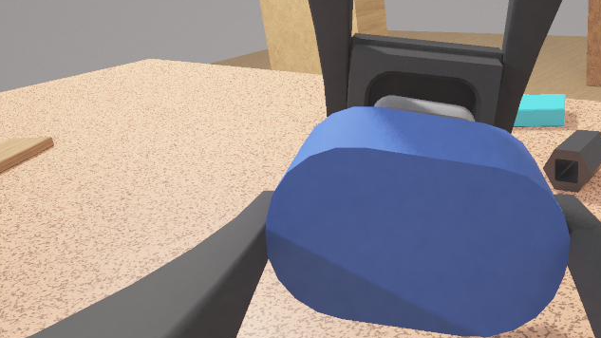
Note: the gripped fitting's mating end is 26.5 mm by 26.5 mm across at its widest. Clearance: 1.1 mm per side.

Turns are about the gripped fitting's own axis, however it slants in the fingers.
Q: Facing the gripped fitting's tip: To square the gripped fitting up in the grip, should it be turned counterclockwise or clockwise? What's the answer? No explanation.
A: clockwise
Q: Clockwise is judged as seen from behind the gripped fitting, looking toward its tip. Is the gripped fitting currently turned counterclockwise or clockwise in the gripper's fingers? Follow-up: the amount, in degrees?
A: clockwise, 8.3°
